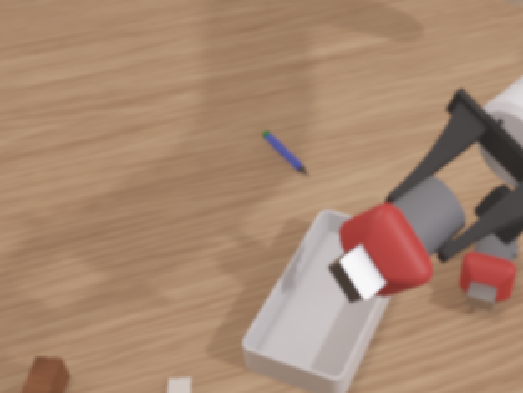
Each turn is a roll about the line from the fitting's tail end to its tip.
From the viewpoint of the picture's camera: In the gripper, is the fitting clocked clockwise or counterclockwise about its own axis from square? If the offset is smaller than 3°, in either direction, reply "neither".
clockwise
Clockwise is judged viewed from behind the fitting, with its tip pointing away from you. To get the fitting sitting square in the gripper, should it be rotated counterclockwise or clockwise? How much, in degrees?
clockwise, 19.1°
